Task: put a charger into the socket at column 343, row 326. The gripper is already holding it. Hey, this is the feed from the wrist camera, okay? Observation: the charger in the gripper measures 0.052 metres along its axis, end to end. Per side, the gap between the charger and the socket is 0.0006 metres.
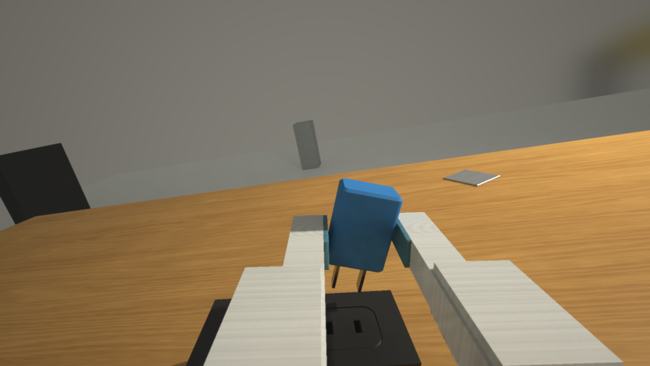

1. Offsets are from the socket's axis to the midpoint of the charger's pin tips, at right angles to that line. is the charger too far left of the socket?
no
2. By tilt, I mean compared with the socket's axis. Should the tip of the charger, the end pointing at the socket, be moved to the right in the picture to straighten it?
Yes
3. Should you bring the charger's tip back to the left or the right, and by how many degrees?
The right, 12°
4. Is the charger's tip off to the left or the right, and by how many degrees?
The left, 12°
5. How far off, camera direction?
15.5 mm too far from the camera.
